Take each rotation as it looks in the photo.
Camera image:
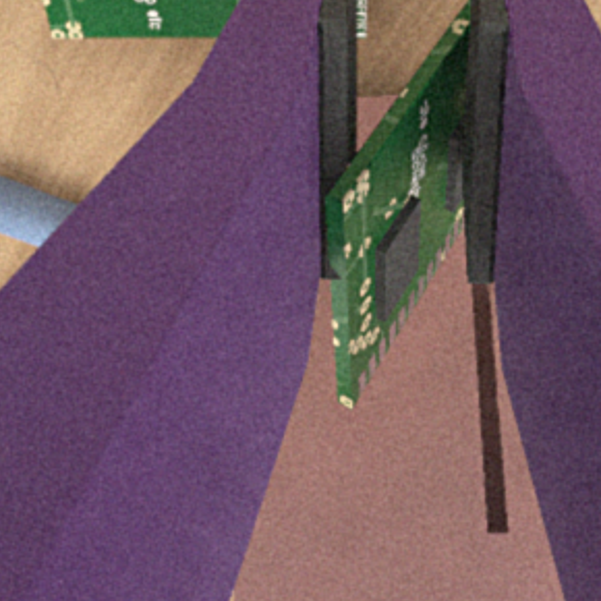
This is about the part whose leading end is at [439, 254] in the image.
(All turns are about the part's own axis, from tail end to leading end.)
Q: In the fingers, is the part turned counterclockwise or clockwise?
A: clockwise
